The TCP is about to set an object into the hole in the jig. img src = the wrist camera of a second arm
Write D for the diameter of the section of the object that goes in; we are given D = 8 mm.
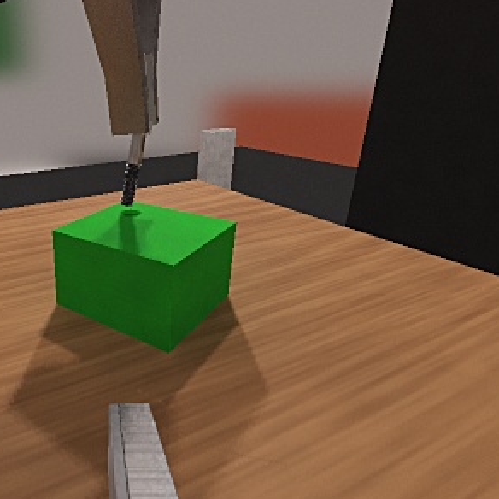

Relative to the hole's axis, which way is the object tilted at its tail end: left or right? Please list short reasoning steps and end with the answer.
Bottom at [126, 205]
30 mm back along its center line: [135, 153]
If it were straight, that would be at [126, 153]
The difference has a component of 8.9 px right
At about 1.8 px/mm, that's 8.9 / 1.8 = 4.9 mm
Its tail end leans asin(4.9 / 30) = 9° that way, so its bottom points left
Final answer: right
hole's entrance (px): [130, 213]
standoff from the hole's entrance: 4.3 mm
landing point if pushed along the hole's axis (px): [126, 212]
